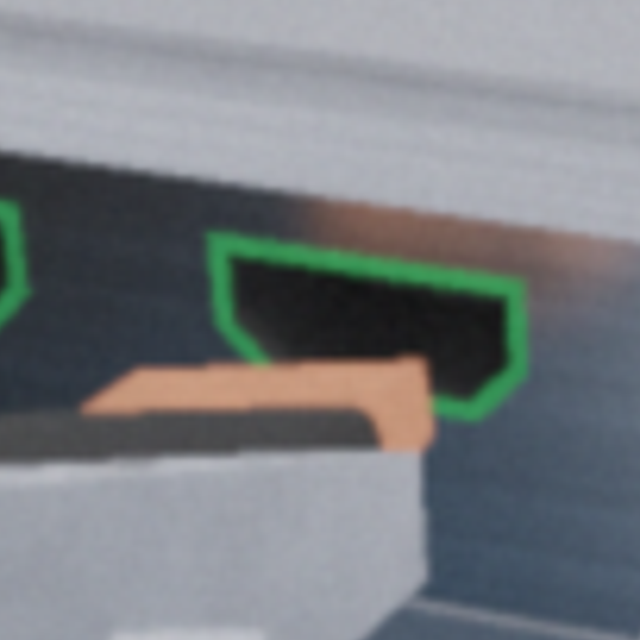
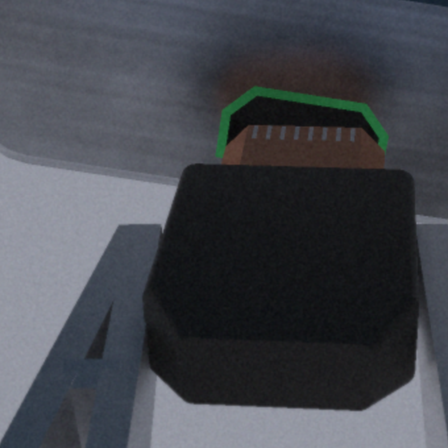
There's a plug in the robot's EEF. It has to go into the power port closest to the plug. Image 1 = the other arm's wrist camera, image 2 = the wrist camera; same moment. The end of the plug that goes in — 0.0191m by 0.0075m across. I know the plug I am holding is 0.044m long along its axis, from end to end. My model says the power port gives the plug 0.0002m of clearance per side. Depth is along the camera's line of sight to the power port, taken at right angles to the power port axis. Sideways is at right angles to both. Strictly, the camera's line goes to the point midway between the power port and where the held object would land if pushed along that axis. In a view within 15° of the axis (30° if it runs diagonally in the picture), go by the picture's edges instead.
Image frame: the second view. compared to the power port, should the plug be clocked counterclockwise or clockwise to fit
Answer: clockwise

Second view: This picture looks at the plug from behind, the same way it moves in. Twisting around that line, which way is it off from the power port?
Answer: Counterclockwise.

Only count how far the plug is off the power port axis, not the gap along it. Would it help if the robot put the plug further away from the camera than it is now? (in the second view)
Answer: Yes

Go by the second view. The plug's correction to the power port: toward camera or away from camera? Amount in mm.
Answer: Away from camera, 1.0 mm.

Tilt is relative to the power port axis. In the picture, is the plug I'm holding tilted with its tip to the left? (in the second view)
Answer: No

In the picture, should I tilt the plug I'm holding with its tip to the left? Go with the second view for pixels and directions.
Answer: Yes

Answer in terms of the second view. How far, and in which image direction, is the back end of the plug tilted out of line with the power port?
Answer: 4.6° to the left

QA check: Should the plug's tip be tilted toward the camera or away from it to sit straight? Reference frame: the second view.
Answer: The tip should be tilted 7.6° away from the camera.

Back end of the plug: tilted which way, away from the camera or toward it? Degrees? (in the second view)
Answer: Away from the camera, 7.6°

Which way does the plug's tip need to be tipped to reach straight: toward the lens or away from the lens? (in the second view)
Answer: Away from the lens, by 7.6°.
